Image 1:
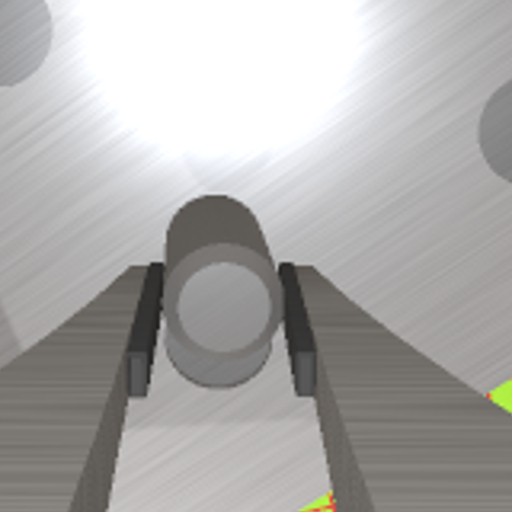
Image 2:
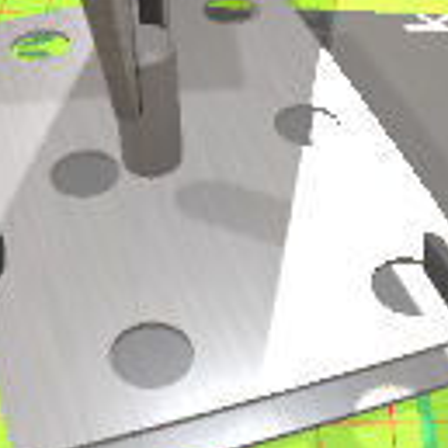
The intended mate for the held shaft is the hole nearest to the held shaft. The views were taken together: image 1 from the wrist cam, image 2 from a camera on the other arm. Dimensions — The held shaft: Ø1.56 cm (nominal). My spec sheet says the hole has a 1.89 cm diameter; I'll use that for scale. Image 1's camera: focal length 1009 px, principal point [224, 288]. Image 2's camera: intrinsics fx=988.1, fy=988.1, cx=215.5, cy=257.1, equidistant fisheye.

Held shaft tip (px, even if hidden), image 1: [213, 239]
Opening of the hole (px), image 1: [218, 338]
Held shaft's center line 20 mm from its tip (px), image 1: [218, 270]
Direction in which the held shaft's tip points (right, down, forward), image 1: [-0.04, -0.26, 0.96]
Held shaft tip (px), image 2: [152, 162]
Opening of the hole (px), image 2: [84, 173]
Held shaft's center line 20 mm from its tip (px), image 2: [147, 102]
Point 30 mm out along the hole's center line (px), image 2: [74, 82]
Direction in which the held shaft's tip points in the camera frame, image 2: [0.02, 0.66, 0.75]
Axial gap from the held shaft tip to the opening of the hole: 8 mm
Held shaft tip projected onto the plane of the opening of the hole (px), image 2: [154, 184]
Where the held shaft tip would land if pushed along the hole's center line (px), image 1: [214, 230]

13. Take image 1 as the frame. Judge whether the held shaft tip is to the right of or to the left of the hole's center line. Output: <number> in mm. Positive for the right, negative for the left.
-1

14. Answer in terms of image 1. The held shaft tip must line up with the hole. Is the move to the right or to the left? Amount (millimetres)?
1 mm right

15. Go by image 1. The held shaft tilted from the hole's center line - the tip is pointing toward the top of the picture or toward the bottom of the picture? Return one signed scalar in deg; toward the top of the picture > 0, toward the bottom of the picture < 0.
1

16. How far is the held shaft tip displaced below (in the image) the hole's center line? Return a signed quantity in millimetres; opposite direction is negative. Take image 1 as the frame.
-19

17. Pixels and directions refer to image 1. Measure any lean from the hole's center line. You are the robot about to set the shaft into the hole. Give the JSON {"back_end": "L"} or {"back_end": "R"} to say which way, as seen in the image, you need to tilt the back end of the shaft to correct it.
{"back_end": "L"}

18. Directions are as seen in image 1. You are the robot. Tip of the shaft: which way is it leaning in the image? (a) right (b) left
b

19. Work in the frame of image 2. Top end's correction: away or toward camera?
away

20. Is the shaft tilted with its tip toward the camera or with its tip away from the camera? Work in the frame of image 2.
It's tilted 2° with its tip away from the camera.
